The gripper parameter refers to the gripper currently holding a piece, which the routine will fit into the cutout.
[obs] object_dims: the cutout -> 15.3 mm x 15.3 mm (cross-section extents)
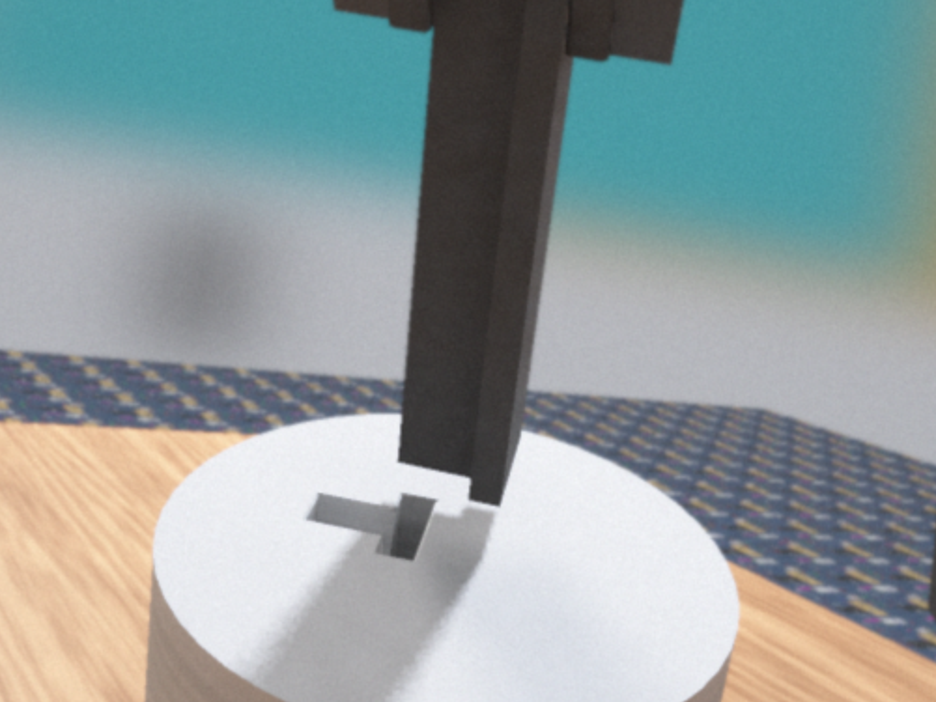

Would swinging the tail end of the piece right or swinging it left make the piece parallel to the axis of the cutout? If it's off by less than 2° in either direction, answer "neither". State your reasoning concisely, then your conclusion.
Tip at x=456, y=459
50 mm back along its center line: x=493, y=123
If it were straight, that would be at x=506, y=98
The difference has a component of 11.3 px left
At about 8.38 px/mm, that's 11.3 / 8.38 = 1.3 mm
Its tail end leans asin(1.3 / 50) = 1° that way, so its tip points right
Answer: neither

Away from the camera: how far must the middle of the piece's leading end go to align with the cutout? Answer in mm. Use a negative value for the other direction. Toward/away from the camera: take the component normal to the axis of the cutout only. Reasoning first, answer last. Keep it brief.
Tip at x=456, y=459, cutout at x=368, y=517
Gap along the axis ≈ 6.2 mm
Pushed straight in, it lands at x=451, y=500
Its miss has a component of 27.1 px away from the camera
Scale that way ≈ 3.86 px/mm
Offset = 27.1 / 3.86 = 7.0 mm
Answer: -7.0

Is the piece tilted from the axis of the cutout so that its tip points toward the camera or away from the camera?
away

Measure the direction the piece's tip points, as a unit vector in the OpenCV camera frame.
[-0.08, 0.87, 0.49]

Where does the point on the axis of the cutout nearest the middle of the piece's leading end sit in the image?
x=373, y=475
